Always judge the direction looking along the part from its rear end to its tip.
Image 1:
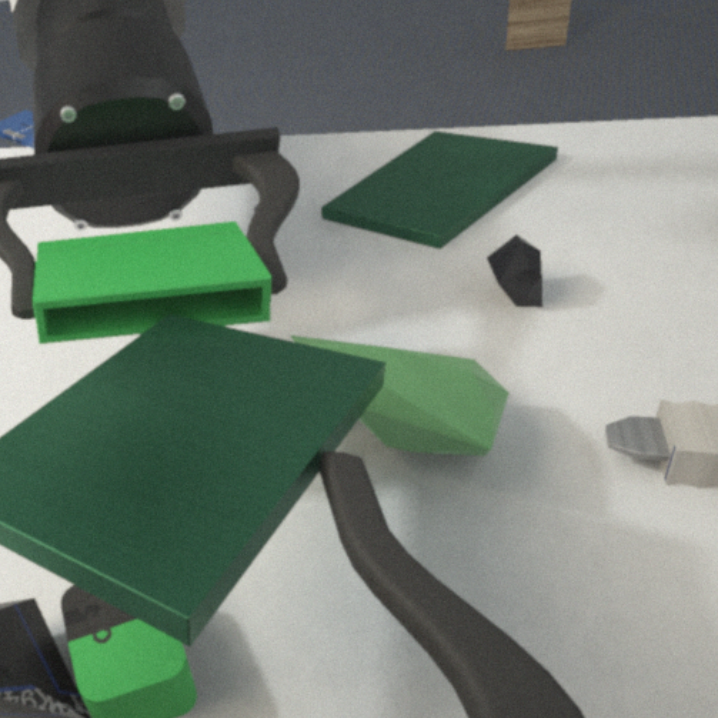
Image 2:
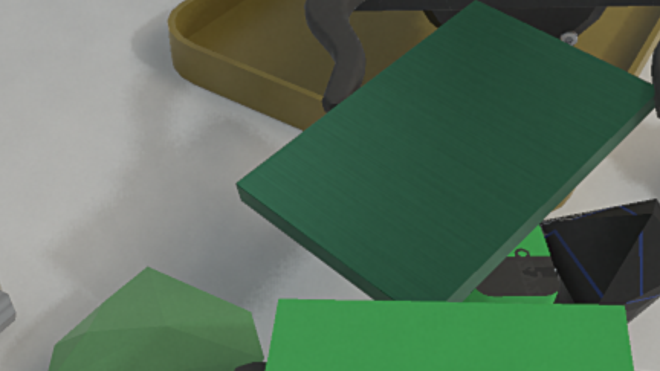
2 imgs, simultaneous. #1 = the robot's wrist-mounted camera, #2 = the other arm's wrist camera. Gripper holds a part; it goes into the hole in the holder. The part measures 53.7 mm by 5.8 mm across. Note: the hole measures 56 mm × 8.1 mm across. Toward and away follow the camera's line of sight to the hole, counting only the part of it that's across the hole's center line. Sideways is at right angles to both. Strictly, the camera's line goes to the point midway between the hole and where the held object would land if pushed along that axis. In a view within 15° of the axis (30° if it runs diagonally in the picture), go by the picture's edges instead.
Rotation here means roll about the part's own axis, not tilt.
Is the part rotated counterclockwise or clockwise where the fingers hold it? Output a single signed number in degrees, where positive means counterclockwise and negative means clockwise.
+4
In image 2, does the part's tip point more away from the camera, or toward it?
Toward
